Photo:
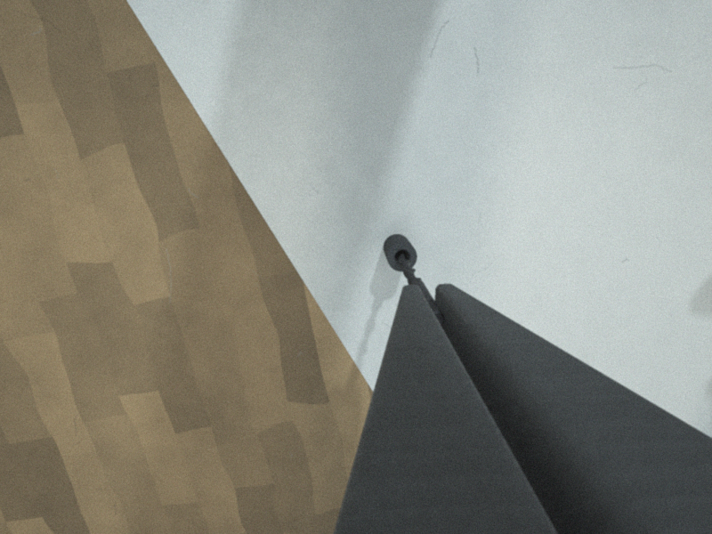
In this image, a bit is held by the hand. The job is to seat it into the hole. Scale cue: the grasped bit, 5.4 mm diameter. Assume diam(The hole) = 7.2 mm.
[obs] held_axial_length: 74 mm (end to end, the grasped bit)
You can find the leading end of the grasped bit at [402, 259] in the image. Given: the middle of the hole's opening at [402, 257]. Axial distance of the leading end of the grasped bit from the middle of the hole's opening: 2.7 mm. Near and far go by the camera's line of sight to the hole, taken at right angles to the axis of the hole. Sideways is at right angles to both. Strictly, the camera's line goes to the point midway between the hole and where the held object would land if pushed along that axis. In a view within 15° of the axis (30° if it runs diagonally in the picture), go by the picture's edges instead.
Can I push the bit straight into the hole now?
Yes. It's lined up and straight, so push it straight in.
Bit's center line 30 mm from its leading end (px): [412, 277]
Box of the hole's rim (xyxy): [394, 250, 409, 264]
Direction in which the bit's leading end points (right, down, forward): [-0.02, -0.26, 0.97]
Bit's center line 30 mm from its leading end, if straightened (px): [412, 277]
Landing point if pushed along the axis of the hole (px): [401, 257]
